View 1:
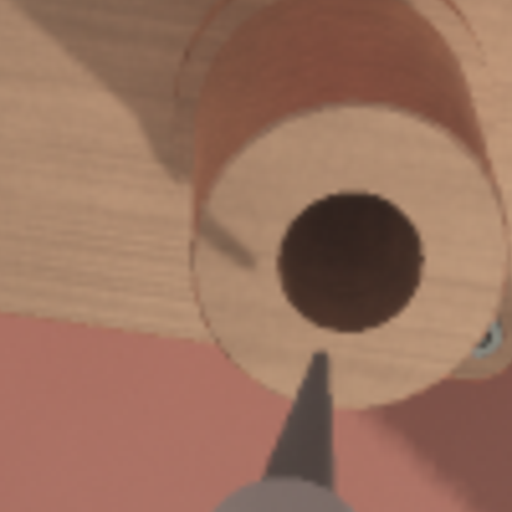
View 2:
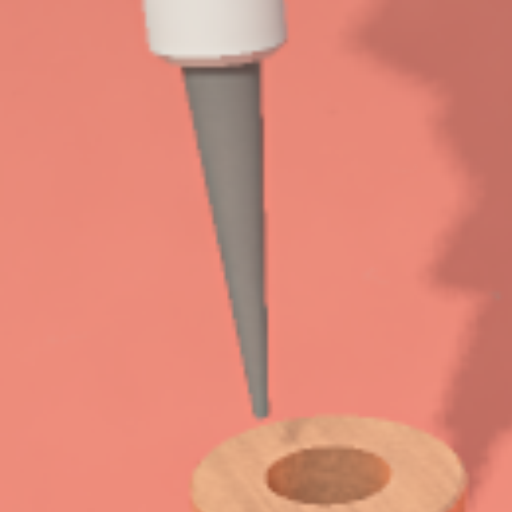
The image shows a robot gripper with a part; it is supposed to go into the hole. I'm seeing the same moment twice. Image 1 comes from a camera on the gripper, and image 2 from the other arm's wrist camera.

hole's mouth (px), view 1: (350, 263)
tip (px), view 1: (321, 358)
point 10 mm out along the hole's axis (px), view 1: (356, 313)
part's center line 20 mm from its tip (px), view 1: (300, 473)
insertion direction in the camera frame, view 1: [0.00, -0.57, 0.82]
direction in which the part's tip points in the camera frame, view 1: [0.11, -0.56, 0.82]
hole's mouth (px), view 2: (328, 474)
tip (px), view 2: (261, 416)
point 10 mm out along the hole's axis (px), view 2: (323, 373)
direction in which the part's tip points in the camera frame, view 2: [0.05, 0.89, 0.45]
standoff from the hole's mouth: 6.3 mm
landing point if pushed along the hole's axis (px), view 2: (265, 479)
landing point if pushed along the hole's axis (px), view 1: (318, 326)

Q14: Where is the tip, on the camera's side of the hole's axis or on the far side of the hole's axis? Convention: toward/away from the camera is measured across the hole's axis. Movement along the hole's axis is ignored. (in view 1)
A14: far side

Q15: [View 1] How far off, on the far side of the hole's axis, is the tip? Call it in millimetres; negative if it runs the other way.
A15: 4.8

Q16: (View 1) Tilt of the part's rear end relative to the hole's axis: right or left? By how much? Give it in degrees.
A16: left, 6 degrees

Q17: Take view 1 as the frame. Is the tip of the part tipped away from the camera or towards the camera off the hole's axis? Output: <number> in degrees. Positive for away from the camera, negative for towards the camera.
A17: 1

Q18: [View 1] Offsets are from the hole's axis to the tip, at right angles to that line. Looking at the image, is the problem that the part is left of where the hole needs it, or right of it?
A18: It's left of it.

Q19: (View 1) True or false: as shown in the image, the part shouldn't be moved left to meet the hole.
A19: True

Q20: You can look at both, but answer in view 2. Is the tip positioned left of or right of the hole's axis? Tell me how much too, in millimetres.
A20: left, 5.6 mm

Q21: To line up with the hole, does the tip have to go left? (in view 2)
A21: no
